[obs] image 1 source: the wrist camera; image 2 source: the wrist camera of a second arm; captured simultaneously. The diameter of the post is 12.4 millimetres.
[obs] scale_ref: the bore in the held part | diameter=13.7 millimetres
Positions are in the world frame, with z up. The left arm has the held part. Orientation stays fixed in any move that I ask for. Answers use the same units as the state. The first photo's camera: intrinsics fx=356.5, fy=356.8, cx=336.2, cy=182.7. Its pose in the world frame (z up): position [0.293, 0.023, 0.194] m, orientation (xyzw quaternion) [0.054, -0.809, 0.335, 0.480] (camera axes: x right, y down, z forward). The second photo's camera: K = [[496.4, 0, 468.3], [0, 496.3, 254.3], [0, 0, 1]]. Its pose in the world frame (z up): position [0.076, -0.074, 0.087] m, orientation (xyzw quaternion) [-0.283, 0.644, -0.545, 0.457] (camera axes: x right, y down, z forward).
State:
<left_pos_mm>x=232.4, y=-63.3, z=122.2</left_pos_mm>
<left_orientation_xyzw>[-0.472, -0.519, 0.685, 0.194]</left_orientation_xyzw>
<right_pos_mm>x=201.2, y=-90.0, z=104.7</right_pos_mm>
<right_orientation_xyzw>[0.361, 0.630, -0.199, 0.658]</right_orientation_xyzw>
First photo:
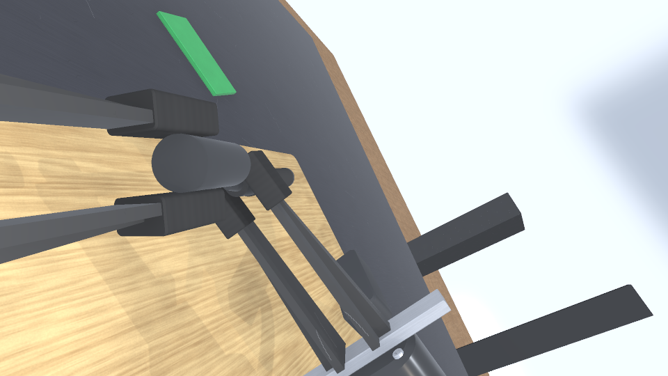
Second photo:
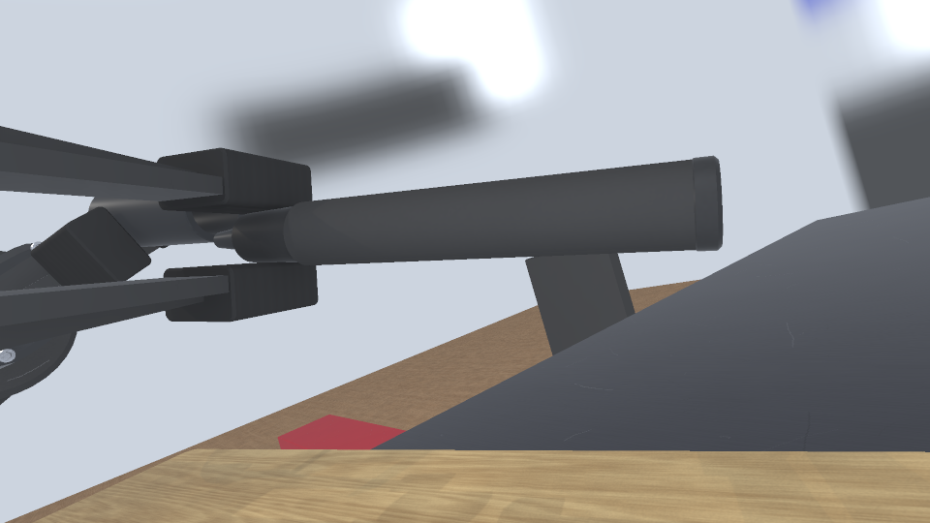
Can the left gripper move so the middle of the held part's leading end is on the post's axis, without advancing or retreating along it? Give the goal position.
x=230.2, y=-57.7, z=114.3
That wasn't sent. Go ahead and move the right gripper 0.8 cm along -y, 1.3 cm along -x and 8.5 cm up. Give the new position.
x=188.2, y=-98.0, z=189.7
